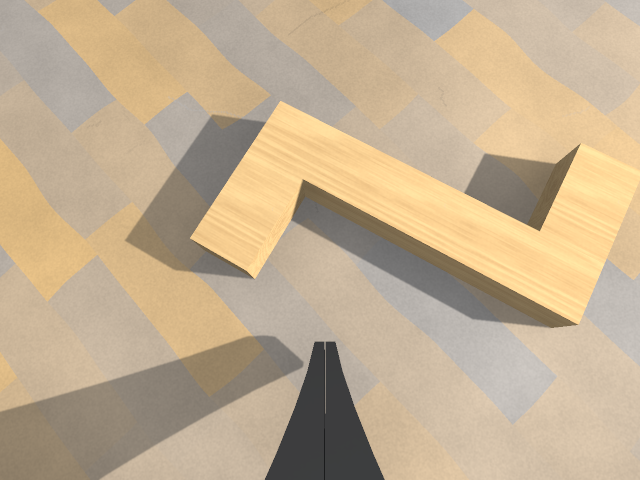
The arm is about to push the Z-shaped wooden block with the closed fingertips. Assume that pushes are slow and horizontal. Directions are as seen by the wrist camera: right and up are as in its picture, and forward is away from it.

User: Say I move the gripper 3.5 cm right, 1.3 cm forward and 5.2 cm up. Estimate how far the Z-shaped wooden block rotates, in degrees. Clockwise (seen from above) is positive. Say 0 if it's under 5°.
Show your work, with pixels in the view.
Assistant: The push goes from (325, 353) to (440, 172).
In the view, it goes mostly up.
The center of mass is at (413, 212).
The push's line passes through the center of mass.
Pushing up, through the center of mass, slides it with almost no turn.
Answer: 0
